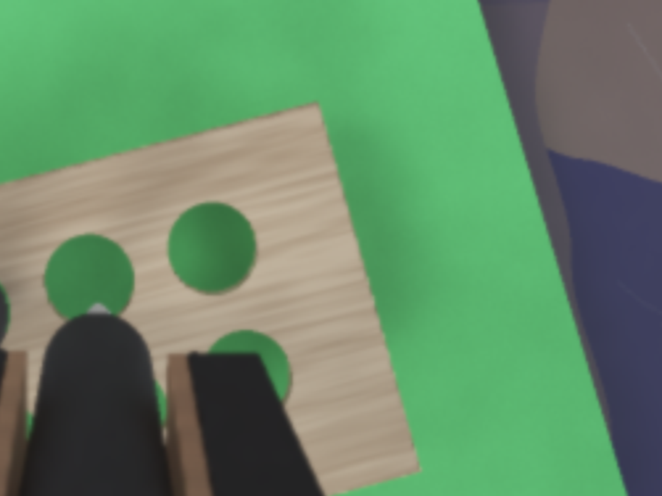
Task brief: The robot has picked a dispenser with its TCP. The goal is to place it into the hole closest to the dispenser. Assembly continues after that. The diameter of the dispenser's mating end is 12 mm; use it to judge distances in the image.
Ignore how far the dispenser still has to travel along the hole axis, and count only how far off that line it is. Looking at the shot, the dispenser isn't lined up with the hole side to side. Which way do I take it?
Left

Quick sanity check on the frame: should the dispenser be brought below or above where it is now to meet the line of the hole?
Above

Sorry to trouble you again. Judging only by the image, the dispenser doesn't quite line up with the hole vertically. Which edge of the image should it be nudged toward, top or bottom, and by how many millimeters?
Top, 3.5 mm
